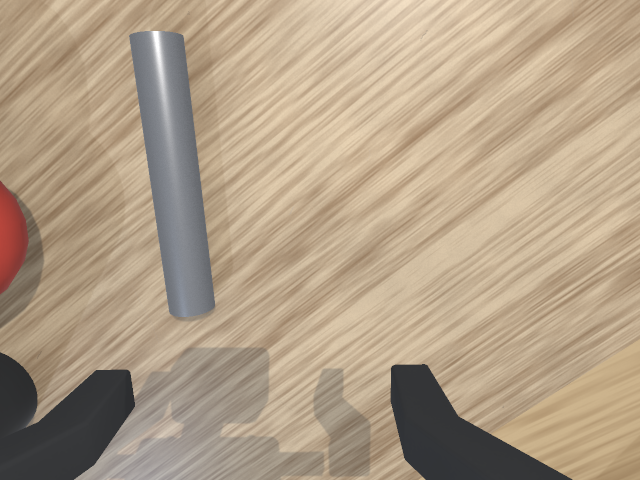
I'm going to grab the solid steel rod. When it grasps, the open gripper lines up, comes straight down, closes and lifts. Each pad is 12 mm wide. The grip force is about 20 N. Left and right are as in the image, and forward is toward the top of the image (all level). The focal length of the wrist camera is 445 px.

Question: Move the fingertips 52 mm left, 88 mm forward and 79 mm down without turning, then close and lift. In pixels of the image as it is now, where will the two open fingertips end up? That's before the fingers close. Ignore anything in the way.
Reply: (61, 72) and (235, 66)

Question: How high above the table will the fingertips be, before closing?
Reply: 25 mm

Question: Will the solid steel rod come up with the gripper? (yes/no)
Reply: no

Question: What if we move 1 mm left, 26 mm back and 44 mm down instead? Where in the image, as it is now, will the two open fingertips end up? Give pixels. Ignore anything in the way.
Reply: (185, 384) and (367, 381)

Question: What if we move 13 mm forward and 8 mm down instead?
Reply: (140, 328) and (388, 324)

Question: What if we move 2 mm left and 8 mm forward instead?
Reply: (120, 362) and (382, 358)

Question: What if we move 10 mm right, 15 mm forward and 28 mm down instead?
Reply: (196, 297) and (411, 293)

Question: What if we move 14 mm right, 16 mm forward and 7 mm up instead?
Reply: (173, 347) and (458, 342)

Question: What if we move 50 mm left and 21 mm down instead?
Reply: (0, 349) and (217, 345)

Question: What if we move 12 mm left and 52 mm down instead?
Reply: (159, 311) and (339, 307)

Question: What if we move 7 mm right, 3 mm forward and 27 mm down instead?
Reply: (188, 333) and (400, 328)
